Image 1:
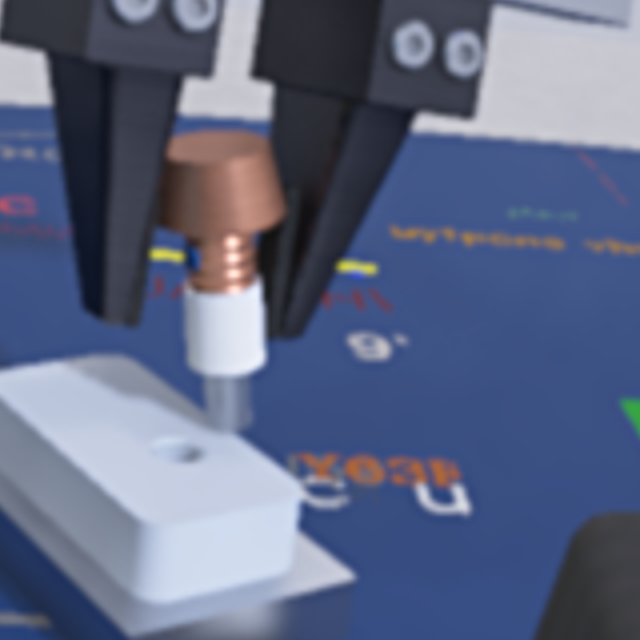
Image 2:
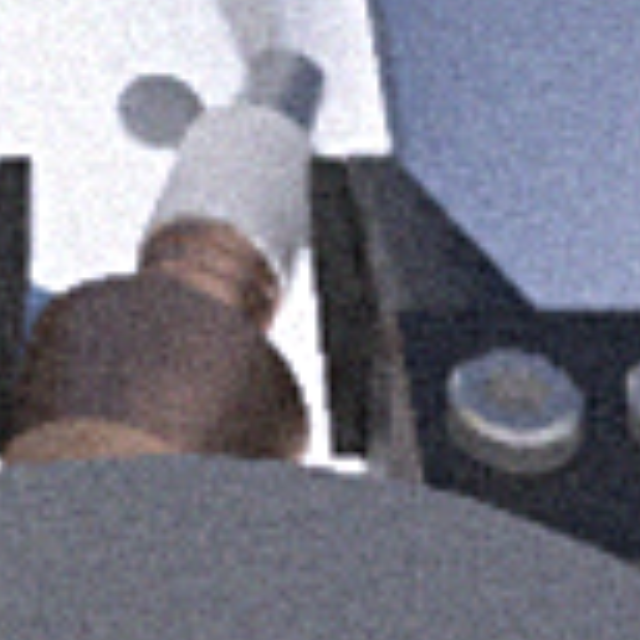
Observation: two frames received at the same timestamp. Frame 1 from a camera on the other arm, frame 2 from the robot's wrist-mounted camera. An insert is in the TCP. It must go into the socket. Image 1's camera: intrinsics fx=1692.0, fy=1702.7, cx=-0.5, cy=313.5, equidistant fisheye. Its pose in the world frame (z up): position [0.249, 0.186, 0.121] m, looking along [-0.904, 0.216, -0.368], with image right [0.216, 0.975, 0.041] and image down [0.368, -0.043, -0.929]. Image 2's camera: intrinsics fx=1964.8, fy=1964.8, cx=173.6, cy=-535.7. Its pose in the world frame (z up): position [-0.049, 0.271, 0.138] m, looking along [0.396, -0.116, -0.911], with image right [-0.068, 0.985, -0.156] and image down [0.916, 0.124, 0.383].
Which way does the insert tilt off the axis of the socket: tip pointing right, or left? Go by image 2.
Right

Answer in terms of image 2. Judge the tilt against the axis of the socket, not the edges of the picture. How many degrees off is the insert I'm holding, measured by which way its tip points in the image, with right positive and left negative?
8.0°

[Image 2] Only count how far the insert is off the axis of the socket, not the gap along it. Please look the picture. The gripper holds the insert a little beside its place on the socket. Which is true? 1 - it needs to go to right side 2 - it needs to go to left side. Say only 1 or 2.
2

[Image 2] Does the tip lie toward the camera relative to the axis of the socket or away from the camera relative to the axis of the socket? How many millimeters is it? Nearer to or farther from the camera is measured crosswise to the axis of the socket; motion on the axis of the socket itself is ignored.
Toward, 6.4 mm

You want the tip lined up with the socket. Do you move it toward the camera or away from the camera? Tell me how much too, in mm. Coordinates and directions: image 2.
Away, 6.4 mm

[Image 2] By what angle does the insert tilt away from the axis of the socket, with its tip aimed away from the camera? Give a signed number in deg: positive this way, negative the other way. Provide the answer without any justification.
+1.1

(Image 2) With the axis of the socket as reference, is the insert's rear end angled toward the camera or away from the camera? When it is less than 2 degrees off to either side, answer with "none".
none
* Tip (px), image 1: (229, 423)
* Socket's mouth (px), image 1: (178, 450)
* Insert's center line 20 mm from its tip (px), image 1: (222, 289)
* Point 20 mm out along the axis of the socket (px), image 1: (190, 312)
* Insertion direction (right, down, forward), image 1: [-0.04, 0.93, 0.37]
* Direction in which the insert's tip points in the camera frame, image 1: [0.10, 0.92, 0.37]
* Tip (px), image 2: (286, 79)
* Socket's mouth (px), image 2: (159, 112)
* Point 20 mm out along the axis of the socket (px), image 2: (111, 316)
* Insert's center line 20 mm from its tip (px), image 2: (214, 269)
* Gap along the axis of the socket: 0.8 mm
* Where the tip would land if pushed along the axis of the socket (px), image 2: (287, 72)
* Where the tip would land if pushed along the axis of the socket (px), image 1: (228, 428)
